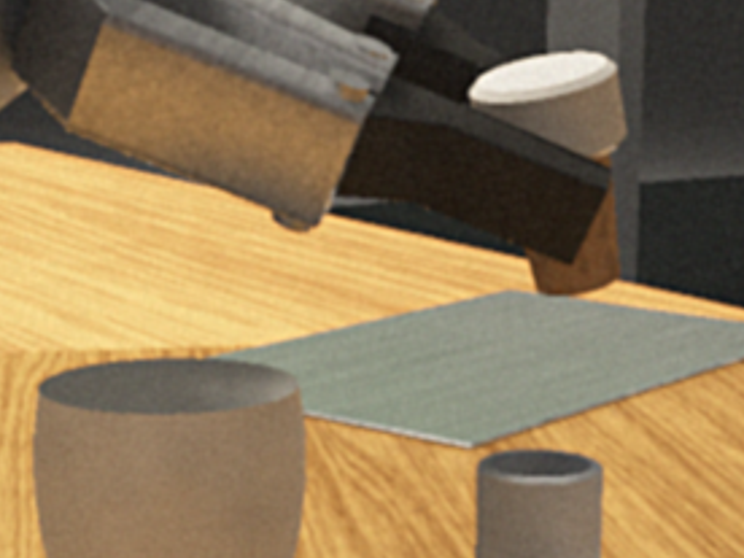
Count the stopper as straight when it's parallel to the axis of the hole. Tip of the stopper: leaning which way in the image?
Right
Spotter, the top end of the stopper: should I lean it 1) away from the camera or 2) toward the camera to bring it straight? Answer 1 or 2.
1
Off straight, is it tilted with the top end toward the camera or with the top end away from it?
Top toward
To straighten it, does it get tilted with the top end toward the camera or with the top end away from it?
Top away
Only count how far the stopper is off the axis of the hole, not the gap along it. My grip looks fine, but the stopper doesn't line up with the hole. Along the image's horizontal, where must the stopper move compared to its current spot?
To the left of it.
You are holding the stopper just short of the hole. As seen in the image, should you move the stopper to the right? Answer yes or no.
No
